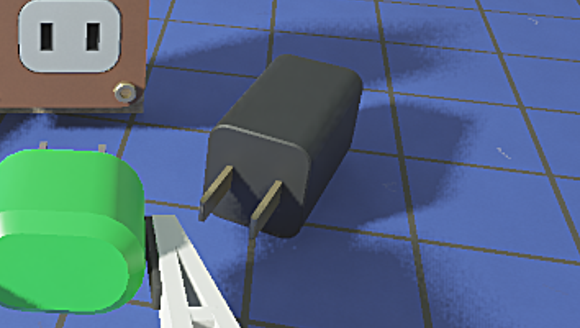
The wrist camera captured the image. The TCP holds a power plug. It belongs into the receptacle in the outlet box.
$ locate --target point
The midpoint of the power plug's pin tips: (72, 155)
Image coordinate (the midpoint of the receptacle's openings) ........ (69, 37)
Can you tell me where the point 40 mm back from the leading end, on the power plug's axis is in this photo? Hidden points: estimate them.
(56, 252)
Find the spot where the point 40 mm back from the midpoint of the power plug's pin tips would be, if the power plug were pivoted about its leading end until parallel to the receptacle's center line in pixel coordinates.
(76, 277)
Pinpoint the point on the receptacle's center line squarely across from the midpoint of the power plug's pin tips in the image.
(72, 150)
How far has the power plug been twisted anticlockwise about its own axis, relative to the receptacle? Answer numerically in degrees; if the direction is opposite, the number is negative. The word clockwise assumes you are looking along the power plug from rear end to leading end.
0
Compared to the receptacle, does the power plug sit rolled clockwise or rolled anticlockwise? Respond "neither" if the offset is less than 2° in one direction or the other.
neither
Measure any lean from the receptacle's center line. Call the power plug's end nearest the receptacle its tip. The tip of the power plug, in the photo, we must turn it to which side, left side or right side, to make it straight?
left
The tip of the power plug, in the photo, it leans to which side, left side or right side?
right
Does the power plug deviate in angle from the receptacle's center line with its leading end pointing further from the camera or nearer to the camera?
Further
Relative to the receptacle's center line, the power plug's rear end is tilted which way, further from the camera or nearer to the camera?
Nearer
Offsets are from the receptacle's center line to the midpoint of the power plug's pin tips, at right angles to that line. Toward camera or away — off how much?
1 mm away from the camera.
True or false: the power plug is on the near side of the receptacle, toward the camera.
False
